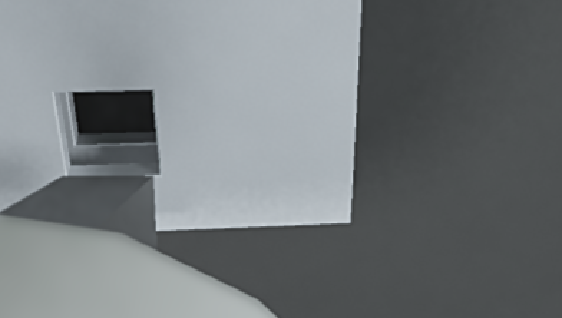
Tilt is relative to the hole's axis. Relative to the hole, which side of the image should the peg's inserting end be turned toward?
Left

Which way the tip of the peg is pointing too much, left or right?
It points too much to the right.

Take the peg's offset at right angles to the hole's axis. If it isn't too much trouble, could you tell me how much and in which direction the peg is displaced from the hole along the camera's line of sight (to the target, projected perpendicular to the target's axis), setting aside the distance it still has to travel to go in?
6.1 mm away from the camera

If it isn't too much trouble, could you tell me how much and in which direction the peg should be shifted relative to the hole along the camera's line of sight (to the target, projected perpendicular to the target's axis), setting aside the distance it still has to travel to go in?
6.1 mm toward the camera

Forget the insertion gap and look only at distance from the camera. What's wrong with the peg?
Too far from the camera.

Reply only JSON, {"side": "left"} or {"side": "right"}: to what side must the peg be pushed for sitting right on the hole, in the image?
{"side": "left"}

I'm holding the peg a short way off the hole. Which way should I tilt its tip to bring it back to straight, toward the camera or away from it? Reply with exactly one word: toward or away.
toward

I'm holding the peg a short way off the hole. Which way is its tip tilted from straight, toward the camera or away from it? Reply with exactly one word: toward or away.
away
